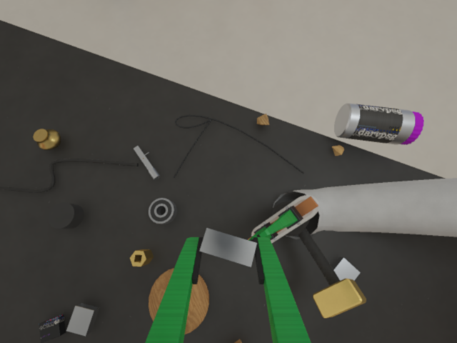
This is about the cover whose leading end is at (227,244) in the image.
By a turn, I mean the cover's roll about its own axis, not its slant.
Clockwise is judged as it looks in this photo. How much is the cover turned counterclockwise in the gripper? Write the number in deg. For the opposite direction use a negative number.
-16.3
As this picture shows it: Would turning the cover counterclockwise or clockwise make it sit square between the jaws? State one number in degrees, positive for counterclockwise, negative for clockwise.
+16.3
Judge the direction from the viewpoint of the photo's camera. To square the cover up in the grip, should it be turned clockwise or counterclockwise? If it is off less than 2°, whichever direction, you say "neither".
counterclockwise
